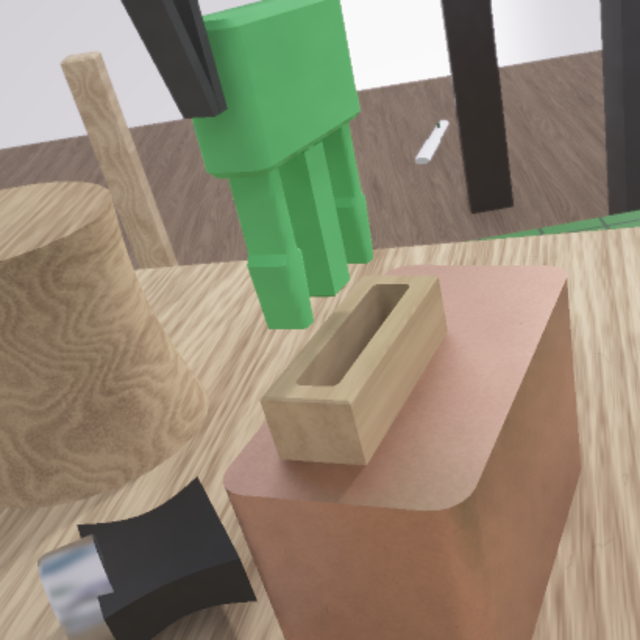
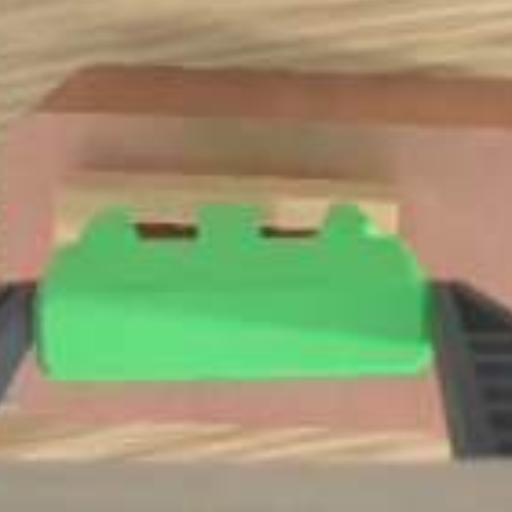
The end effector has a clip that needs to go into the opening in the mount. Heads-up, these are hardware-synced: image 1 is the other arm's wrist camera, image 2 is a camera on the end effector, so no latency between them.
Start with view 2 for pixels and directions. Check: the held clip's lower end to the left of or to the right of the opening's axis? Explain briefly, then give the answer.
Leading end at x=227, y=231, opening at x=222, y=255
Gap along the axis ≈ 7.0 mm
Pushed straight in, it lands at x=230, y=219
Its miss has a component of 8.3 px to the right
Scale that way ≈ 8.06 px/mm
Offset = 8.3 / 8.06 = 1.0 mm
So: Right

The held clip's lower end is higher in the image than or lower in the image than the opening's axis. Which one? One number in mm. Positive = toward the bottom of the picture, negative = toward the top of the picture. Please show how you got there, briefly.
Leading end at x=227, y=231, opening at x=222, y=255
Gap along the axis ≈ 7.0 mm
Pushed straight in, it lands at x=230, y=219
Its miss has a component of 35.8 px toward the top of the picture
Scale that way ≈ 7.87 px/mm
Offset = 35.8 / 7.87 = 4.5 mm
So: -4.5

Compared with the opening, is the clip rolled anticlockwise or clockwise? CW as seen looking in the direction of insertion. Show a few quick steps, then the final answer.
Across its leading end, its midline runs from x=99, y=234 to x=355, y=229
Matched to the opening, that would run from x=99, y=229 to x=355, y=234
So it's rolled about 2° anticlockwise
So: Anticlockwise
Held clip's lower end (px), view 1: x=325, y=290
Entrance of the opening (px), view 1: x=357, y=330
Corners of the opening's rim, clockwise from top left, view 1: x=374, y=283, x=411, y=284, x=336, y=387, x=292, y=385
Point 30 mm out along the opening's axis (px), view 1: x=314, y=152
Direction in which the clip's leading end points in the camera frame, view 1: [0.10, 0.84, 0.53]
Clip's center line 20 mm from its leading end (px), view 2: x=229, y=272
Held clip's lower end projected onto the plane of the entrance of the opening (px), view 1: x=334, y=327
